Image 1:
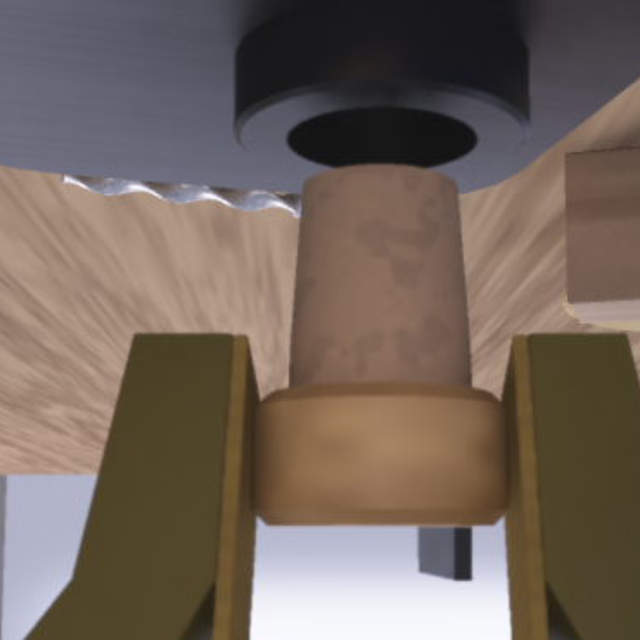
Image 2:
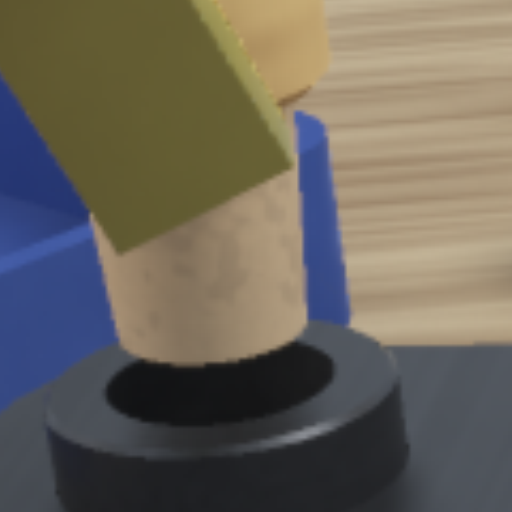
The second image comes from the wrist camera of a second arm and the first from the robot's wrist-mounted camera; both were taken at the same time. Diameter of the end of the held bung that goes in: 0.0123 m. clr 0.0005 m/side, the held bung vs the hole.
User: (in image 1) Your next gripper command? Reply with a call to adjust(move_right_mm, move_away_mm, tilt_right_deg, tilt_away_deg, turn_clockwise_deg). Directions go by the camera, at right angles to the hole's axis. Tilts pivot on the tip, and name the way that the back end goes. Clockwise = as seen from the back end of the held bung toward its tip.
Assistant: adjust(0.1, 0.0, 0, 0, 0)
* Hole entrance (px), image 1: (382, 142)
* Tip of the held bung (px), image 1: (380, 188)
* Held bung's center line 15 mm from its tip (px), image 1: (380, 403)
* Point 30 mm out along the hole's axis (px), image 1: (382, 575)
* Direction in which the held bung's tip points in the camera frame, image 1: [0.00, -0.99, 0.10]
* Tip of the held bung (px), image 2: (213, 328)
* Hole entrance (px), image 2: (220, 380)
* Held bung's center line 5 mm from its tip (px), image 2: (201, 247)
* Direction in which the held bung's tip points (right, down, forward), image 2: [0.03, 0.87, 0.49]
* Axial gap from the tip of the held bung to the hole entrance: 3.3 mm
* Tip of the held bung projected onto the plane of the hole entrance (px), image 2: (221, 381)
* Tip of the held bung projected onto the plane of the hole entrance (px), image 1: (380, 142)
